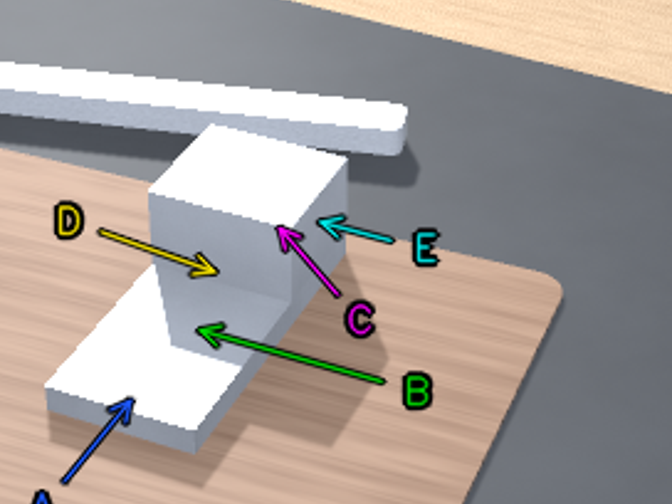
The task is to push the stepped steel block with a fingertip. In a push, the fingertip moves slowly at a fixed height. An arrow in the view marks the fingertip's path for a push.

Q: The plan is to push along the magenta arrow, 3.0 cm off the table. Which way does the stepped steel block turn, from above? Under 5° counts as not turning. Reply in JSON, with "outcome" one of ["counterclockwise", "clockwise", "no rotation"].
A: {"outcome": "counterclockwise"}
